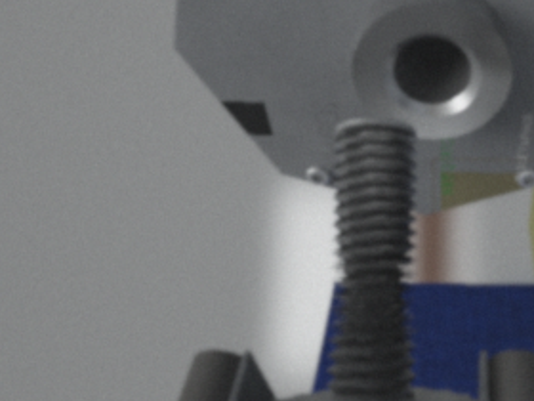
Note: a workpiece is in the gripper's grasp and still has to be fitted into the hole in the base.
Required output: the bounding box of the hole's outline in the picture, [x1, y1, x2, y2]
[392, 42, 471, 109]
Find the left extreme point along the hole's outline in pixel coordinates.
(392, 72)
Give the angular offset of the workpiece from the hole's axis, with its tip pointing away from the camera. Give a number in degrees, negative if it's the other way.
-33
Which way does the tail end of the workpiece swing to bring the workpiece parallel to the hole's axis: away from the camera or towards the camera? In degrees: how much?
33 degrees towards
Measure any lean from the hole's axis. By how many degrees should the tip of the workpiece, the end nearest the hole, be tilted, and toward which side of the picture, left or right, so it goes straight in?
5° to the right
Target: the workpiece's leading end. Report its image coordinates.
(376, 129)
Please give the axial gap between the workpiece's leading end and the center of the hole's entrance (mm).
18.9
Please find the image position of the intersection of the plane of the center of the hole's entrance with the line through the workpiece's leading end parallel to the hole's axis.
(385, 73)
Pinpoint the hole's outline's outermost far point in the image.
(427, 109)
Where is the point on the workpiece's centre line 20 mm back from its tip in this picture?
(374, 233)
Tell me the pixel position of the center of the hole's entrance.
(432, 77)
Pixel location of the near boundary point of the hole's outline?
(437, 42)
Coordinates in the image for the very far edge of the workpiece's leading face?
(375, 140)
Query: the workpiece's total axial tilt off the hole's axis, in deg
33
